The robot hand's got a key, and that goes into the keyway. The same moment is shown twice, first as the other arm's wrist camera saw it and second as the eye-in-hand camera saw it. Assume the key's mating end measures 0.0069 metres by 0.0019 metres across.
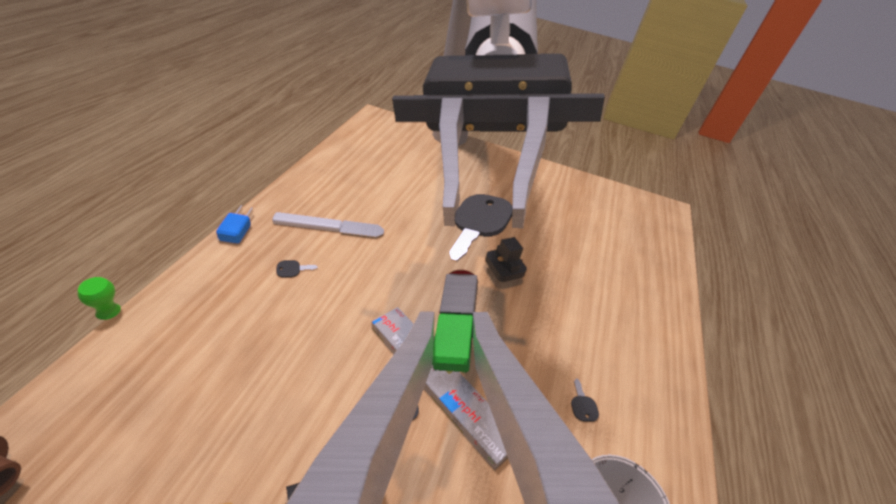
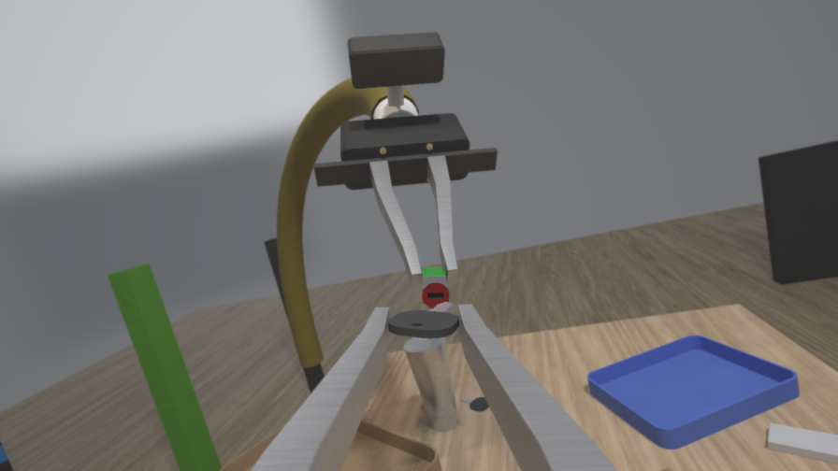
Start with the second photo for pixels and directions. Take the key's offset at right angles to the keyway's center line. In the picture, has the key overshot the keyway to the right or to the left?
It has overshot to the right.
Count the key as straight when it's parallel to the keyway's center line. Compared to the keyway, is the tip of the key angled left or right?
Right.
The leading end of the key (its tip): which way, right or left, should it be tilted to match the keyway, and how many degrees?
Left, 19°
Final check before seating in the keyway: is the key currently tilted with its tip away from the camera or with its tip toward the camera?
It is tilted with its tip 9° away from the camera.
